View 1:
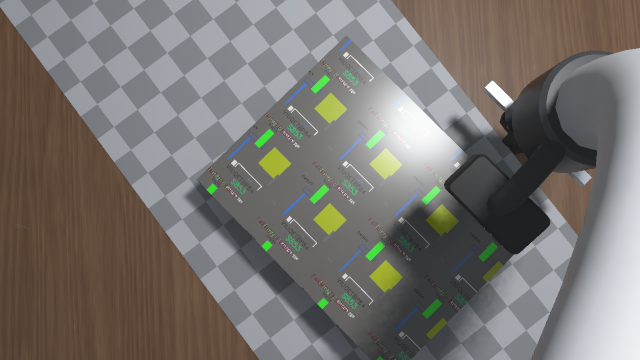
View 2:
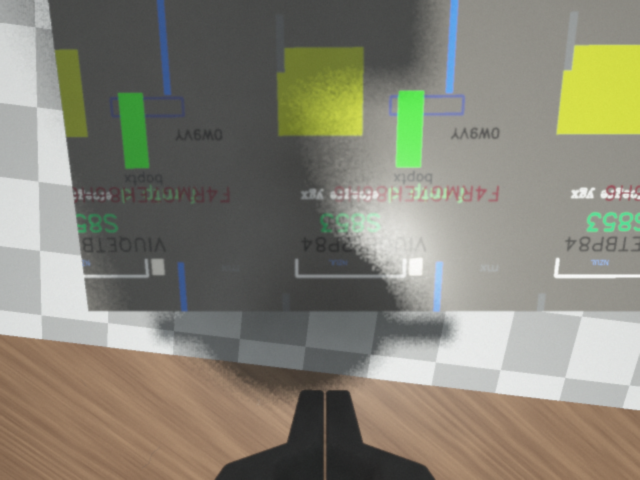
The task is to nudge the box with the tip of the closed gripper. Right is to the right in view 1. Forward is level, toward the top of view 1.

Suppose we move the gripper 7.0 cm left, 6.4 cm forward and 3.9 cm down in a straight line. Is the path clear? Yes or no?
No
